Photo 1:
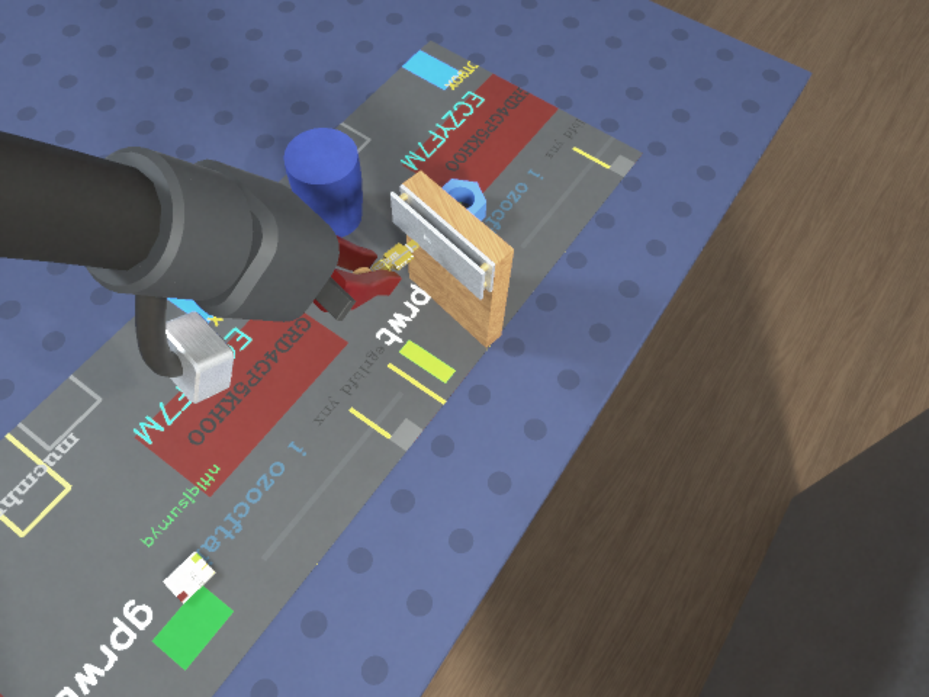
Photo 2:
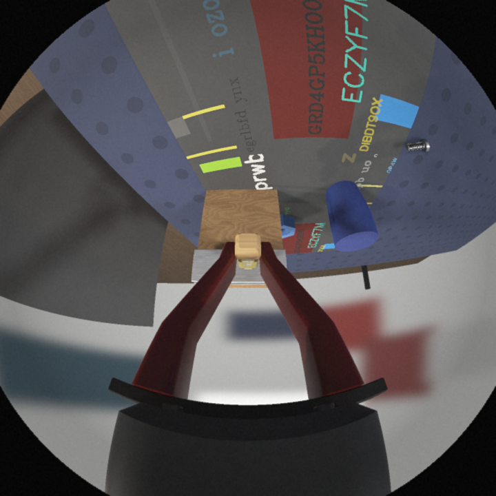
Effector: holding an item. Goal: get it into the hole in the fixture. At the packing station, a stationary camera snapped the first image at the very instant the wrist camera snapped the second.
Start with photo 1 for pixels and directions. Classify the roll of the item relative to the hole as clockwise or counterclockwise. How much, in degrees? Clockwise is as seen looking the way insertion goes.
Unclear from this view: probably between 18 degrees clockwise and 18 degrees counterclockwise. A closer look or another angle would help.
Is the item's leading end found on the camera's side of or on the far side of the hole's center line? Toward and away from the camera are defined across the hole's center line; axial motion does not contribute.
Camera's side
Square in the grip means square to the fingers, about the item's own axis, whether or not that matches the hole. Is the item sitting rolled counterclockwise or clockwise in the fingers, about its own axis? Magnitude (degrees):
Hard to tell from this view: probably between 29 degrees clockwise and 8 degrees counterclockwise. A closer look or another angle would help.
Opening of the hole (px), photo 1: (426, 238)
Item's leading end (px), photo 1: (416, 243)
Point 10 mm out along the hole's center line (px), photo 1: (416, 246)
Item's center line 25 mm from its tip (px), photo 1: (388, 264)
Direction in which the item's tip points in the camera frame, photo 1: [0.72, -0.61, 0.33]
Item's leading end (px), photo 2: (247, 267)
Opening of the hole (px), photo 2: (247, 266)
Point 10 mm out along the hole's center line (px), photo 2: (247, 263)
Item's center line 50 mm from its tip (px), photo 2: (247, 244)
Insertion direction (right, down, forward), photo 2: [0.00, 0.39, 0.92]
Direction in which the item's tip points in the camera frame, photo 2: [0.00, 0.39, 0.92]
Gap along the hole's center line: 0.0097 m
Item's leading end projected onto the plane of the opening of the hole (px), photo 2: (247, 270)
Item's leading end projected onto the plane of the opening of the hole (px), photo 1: (426, 235)
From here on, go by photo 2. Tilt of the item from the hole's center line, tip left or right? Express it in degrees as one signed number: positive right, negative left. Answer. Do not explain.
0
